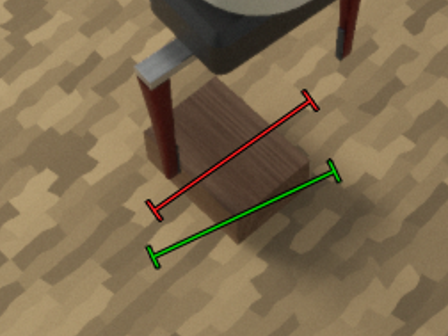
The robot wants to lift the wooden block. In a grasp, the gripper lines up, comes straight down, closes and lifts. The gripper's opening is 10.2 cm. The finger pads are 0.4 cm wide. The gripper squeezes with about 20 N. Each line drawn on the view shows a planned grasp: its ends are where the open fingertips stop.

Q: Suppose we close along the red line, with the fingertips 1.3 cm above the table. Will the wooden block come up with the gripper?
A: Yes
